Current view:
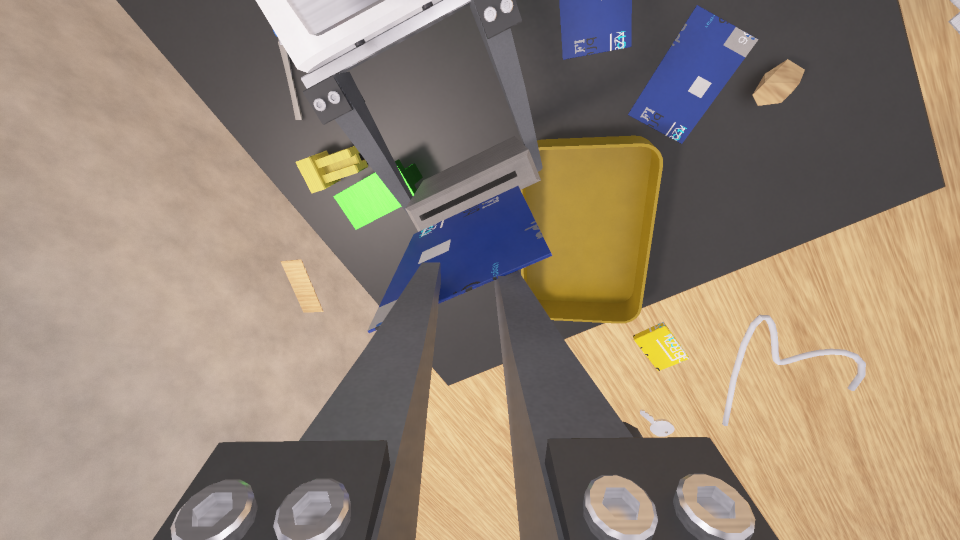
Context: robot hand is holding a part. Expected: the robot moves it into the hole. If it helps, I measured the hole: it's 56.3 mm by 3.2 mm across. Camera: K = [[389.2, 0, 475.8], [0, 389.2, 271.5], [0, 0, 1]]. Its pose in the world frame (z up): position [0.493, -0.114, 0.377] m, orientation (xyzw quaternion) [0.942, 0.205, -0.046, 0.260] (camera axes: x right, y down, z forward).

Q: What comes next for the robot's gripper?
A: It's lined up and straight, so guide it straight in.
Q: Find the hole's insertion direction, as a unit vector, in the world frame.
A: [-0.15, -0.15, -0.98]
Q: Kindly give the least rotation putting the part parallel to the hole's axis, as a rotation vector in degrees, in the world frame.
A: [0, 0, 0]
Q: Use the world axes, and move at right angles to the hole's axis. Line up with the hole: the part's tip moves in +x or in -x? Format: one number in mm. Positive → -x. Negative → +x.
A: -0.2
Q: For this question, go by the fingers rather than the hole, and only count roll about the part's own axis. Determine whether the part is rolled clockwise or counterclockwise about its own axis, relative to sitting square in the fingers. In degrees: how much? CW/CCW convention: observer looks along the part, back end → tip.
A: counterclockwise, 26 degrees
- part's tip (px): (465, 211)
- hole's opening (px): (467, 196)
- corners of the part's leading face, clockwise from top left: (416, 232), (515, 186), (516, 188), (417, 234)
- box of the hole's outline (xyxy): [418, 170, 517, 221]
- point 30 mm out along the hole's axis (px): (465, 211)
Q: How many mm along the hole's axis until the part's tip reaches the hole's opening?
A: Can't tell exactly from nearly end-on: probably 13 to 35 mm. A look from the side would help.
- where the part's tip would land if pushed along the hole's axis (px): (466, 197)
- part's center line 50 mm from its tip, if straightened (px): (461, 248)
